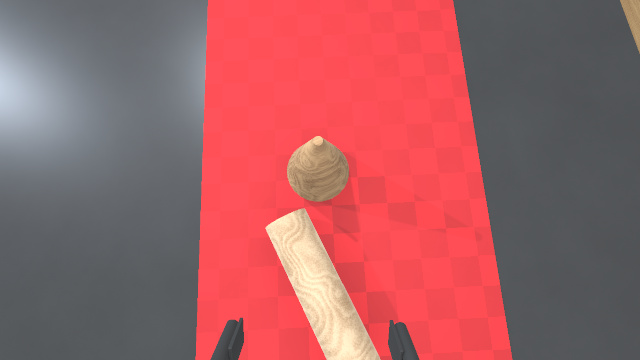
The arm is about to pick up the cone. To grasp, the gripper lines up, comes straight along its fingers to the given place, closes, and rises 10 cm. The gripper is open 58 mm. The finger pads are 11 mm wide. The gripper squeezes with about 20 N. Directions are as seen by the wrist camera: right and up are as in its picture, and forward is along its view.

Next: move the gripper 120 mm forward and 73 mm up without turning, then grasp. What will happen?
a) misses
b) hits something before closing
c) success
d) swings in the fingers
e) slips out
c

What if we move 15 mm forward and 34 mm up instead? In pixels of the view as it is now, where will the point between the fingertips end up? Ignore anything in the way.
(316, 237)

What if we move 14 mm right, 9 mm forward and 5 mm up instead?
(348, 307)

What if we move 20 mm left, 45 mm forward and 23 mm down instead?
(281, 331)
